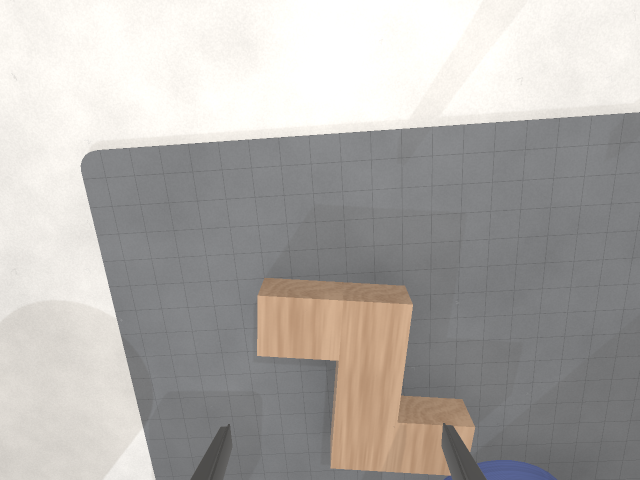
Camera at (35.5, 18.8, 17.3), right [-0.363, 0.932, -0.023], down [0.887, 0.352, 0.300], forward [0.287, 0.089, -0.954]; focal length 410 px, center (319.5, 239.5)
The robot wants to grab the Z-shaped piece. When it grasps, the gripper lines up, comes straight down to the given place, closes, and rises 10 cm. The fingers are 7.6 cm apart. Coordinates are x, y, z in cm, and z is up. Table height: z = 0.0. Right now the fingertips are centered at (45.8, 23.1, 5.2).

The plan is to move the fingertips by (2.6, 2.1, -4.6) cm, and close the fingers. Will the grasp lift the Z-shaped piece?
No.

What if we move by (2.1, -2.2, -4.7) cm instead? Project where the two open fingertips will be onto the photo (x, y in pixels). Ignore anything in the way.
(196, 381) and (353, 379)

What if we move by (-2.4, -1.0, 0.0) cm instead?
(225, 375) and (447, 373)

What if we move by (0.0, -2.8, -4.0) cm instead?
(193, 349) and (362, 347)
